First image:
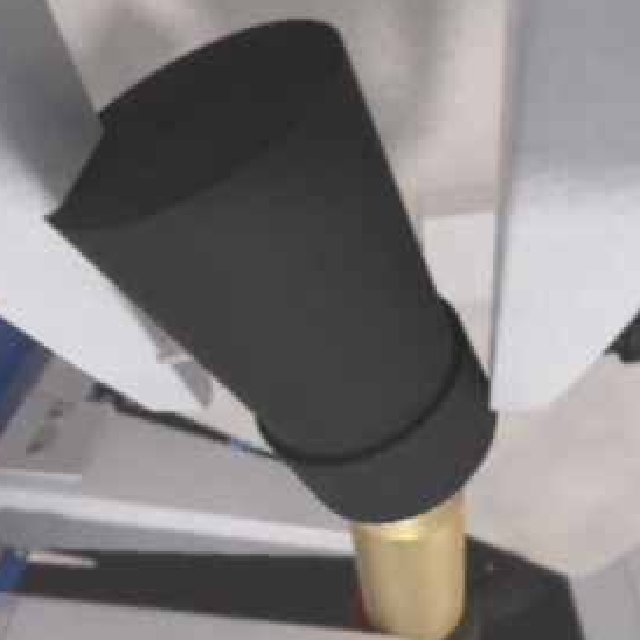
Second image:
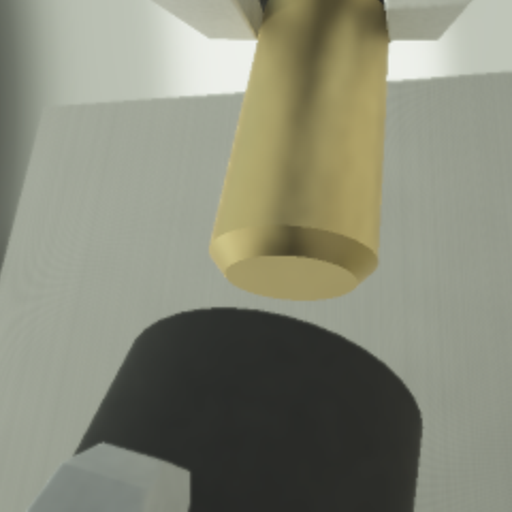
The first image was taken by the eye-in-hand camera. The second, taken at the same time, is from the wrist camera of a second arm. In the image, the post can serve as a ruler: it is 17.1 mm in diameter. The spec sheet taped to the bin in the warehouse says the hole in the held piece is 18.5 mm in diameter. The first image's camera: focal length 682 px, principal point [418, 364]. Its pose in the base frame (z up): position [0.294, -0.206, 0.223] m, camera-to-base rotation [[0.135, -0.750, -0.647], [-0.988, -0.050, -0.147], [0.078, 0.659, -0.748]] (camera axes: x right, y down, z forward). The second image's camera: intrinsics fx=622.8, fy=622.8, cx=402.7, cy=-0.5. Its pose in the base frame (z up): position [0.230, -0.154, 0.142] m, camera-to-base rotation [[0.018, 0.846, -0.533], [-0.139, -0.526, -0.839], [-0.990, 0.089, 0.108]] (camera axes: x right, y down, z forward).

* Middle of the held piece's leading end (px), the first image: [398, 430]

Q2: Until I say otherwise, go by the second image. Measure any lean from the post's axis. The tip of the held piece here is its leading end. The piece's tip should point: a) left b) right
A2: a

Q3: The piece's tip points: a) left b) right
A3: b
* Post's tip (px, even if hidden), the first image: [403, 478]
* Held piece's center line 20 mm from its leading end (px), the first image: [331, 329]
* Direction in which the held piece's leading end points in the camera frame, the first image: [0.34, 0.62, 0.71]
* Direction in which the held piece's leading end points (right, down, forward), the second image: [0.14, -0.50, 0.86]
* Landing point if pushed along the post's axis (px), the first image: [403, 479]
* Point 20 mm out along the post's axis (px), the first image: [393, 375]

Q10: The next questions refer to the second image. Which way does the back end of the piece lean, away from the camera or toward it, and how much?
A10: Toward the camera, 16 degrees.
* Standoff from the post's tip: 10 mm
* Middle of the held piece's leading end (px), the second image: [274, 399]
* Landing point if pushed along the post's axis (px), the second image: [290, 279]
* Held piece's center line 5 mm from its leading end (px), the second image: [254, 463]
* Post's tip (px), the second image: [291, 279]
